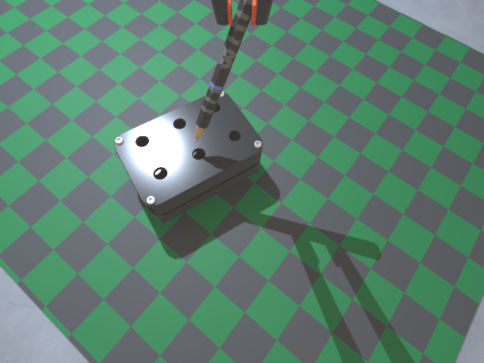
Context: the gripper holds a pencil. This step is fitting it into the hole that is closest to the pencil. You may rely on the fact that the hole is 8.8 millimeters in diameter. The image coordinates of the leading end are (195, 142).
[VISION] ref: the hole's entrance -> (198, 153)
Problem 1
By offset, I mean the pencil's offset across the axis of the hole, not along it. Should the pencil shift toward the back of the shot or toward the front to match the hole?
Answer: Toward the front
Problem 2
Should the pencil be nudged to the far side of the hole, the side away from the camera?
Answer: No
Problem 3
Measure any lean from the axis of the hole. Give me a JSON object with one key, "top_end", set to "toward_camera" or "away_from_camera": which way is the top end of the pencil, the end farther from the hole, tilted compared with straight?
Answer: {"top_end": "away_from_camera"}
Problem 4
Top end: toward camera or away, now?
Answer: away
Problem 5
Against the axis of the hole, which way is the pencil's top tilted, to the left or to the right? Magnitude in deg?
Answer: right, 25 degrees
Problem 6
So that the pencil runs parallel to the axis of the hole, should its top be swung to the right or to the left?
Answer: left
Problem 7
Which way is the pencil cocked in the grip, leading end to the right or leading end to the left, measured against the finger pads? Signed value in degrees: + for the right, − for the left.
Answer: -22
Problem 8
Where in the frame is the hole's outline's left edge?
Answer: (192, 155)
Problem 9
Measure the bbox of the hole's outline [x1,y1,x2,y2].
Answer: [192, 148, 205, 159]
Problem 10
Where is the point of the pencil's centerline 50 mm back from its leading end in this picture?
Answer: (219, 78)
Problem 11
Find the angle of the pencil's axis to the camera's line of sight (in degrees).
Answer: 53 degrees
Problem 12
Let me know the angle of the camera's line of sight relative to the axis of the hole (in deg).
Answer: 30 degrees
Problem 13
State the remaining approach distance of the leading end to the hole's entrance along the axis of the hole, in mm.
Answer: 10.0 mm
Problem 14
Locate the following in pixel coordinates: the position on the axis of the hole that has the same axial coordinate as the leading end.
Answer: (197, 146)
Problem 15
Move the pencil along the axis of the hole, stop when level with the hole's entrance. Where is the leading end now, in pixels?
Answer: (196, 150)
